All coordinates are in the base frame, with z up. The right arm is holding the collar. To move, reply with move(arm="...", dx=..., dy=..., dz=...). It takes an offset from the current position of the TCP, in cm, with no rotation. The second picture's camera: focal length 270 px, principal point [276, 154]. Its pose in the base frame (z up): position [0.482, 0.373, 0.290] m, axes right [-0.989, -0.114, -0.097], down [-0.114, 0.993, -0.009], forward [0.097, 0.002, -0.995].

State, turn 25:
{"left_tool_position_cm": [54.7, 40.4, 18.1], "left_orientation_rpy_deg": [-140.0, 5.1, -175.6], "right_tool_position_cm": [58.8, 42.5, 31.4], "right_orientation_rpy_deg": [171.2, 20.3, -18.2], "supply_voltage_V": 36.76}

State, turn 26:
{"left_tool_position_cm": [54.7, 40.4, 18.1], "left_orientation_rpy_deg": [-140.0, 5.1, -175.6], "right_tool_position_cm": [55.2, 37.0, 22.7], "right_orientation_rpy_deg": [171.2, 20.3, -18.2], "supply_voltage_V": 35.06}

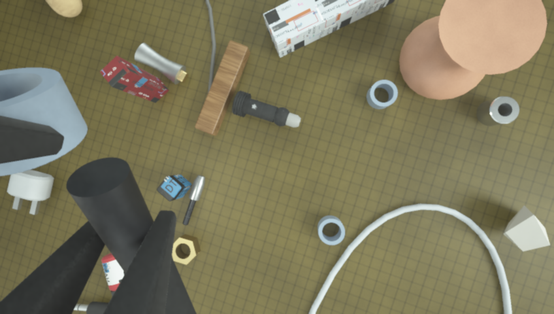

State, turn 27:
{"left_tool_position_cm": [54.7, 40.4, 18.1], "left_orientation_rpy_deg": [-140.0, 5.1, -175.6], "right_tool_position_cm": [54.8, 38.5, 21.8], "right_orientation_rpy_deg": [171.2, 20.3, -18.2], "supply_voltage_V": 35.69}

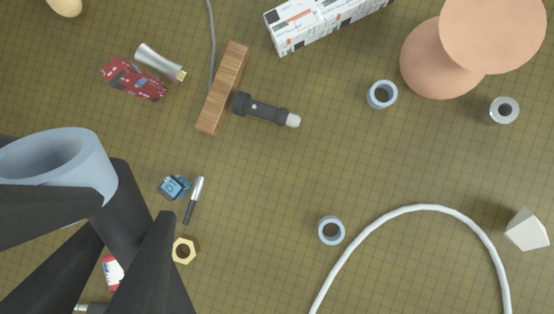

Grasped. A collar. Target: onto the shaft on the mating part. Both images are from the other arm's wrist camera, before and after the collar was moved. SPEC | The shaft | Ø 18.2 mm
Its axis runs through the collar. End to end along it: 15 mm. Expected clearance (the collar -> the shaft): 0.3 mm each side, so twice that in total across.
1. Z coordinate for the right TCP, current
21.8
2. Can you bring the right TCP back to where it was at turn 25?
move(arm="right", dx=4.0, dy=4.0, dz=9.6)
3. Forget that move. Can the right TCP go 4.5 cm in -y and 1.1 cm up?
move(arm="right", dx=0.0, dy=-4.5, dz=1.1)
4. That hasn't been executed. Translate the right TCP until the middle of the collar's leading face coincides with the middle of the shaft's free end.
move(arm="right", dx=-0.2, dy=-0.6, dz=-0.8)
